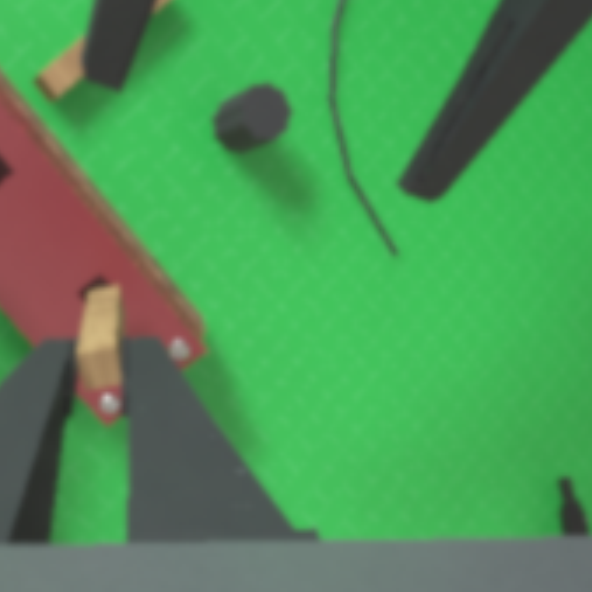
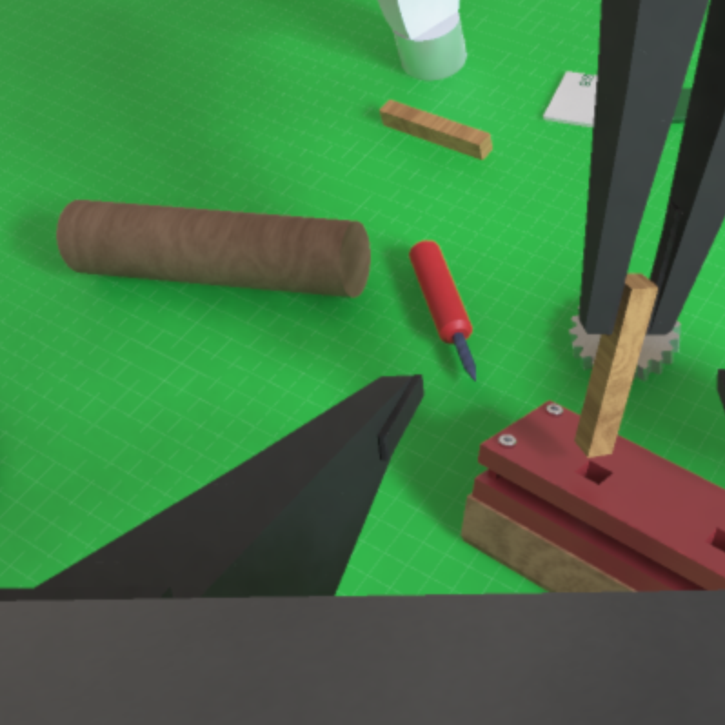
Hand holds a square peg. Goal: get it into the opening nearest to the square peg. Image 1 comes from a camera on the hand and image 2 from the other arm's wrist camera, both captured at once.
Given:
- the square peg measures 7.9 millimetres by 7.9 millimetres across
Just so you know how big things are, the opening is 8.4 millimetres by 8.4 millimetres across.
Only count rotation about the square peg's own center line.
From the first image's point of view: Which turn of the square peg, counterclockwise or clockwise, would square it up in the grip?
clockwise
